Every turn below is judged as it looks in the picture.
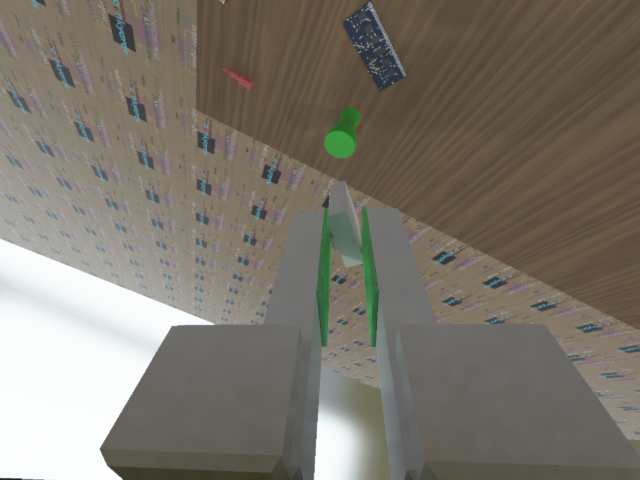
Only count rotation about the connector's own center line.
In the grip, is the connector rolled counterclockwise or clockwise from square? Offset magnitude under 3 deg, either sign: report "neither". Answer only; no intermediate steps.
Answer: Counterclockwise
